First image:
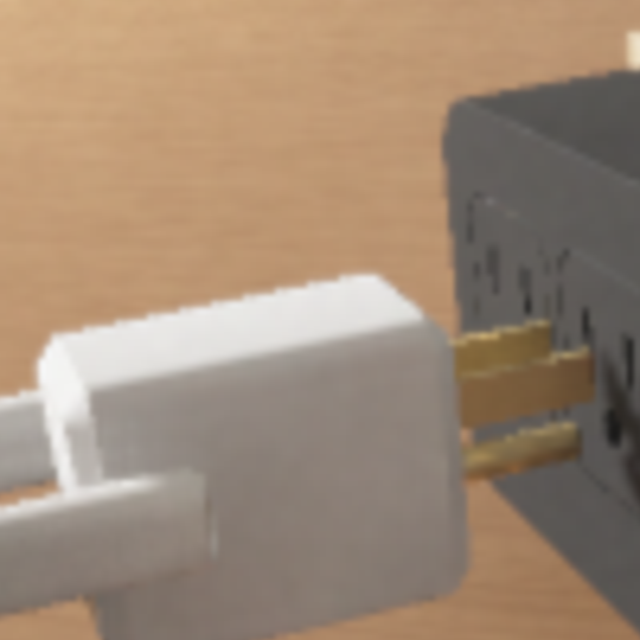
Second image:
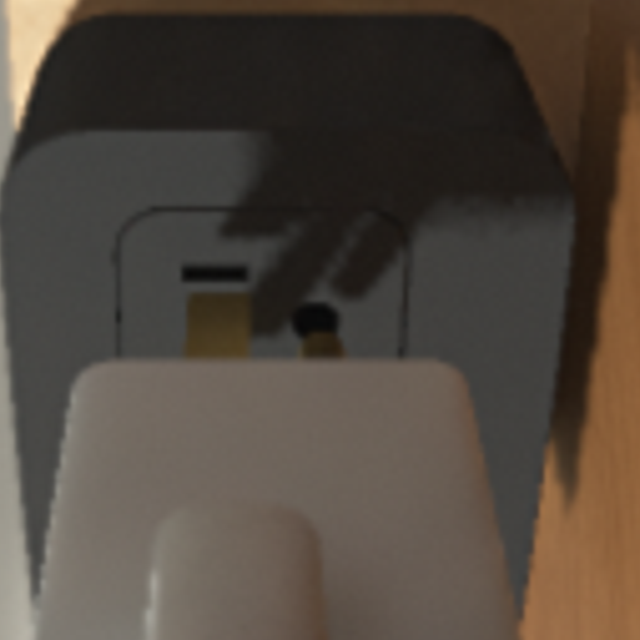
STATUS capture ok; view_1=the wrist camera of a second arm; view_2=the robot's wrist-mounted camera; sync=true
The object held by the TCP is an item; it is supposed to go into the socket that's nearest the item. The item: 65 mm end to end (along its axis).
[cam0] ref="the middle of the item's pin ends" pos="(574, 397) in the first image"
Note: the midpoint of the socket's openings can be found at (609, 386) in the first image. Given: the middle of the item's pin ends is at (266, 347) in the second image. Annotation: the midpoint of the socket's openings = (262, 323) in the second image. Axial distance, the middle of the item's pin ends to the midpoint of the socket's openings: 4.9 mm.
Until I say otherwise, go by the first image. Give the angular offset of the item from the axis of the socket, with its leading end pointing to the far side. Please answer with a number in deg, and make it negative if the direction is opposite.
+0.4
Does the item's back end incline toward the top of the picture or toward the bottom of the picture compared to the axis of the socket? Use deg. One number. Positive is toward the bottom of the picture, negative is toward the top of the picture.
0.0
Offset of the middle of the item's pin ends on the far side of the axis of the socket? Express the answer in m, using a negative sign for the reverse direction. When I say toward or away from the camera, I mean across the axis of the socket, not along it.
+0.0002
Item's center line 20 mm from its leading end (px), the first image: (426, 429)
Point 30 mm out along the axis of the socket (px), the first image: (386, 435)
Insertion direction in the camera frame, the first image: [0.95, -0.22, 0.20]
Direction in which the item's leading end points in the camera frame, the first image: [0.95, -0.22, 0.21]
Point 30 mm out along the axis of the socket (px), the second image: (266, 496)
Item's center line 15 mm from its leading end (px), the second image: (268, 431)
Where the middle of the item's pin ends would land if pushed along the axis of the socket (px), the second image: (266, 323)
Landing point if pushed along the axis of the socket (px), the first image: (610, 389)
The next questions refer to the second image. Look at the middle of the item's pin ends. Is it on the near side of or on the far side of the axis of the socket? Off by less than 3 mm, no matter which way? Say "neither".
neither
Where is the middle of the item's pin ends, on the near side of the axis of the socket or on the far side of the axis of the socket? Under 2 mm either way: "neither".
neither
